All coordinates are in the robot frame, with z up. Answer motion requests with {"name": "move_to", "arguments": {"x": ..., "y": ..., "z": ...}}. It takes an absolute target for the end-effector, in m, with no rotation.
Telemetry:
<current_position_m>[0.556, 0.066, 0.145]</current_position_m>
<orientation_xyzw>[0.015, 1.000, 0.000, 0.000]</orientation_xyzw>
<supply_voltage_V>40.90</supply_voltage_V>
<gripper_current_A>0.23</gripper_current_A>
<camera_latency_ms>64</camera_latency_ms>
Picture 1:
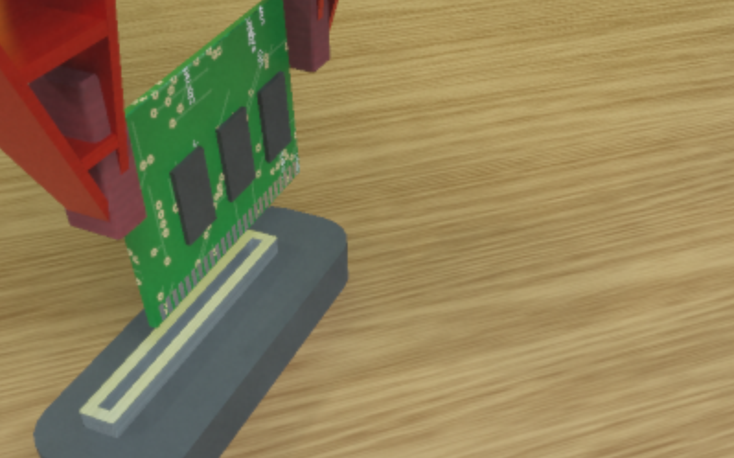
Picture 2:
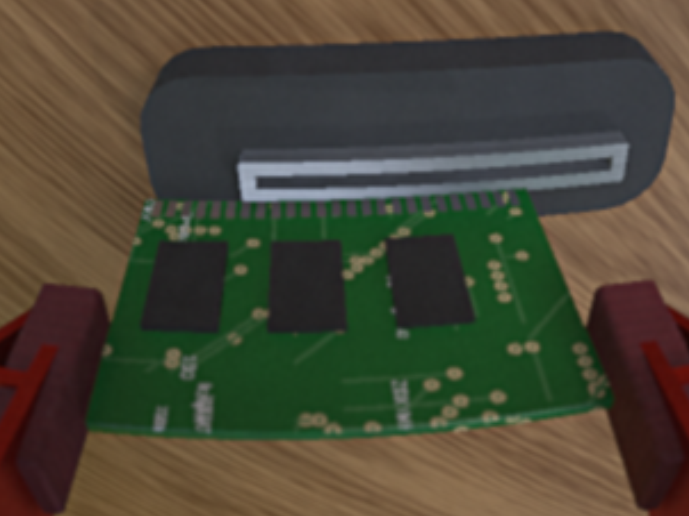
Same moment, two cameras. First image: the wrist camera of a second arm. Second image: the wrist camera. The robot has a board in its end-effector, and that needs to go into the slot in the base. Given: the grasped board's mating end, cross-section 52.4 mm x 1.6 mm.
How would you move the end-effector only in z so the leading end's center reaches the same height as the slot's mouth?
{"name": "move_to", "arguments": {"x": 0.556, "y": 0.066, "z": 0.137}}
